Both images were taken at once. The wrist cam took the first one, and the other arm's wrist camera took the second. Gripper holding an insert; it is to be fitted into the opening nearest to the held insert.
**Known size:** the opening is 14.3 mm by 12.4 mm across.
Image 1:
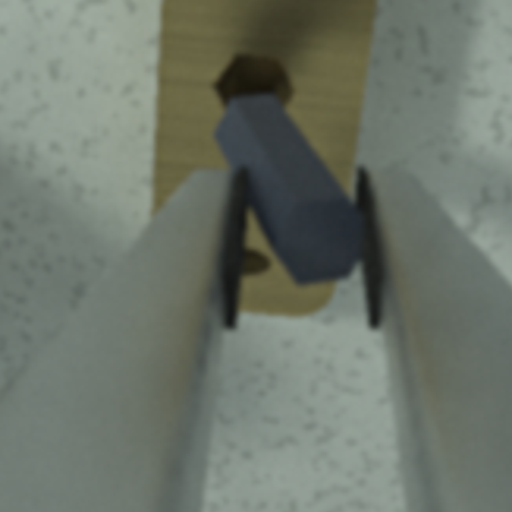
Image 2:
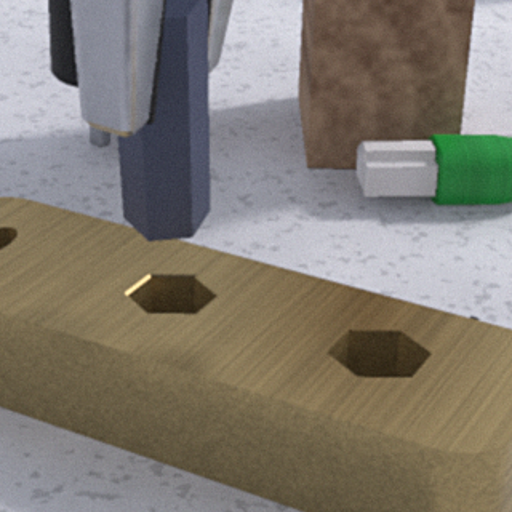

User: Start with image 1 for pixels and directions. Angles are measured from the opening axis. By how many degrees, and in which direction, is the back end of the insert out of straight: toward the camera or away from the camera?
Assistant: 7°, toward the camera

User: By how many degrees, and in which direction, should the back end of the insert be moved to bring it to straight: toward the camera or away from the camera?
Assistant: 7°, away from the camera

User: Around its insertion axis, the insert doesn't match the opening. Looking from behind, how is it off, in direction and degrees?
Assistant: Counter-clockwise by 6°

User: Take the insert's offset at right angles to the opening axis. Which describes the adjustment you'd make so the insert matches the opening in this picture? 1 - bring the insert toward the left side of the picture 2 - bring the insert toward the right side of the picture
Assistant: 1

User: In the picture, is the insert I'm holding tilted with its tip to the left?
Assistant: Yes

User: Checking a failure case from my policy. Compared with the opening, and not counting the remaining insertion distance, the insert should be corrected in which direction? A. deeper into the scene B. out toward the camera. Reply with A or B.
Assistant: B

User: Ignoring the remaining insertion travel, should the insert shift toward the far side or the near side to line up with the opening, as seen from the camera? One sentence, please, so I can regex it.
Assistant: It should shift toward the near side.
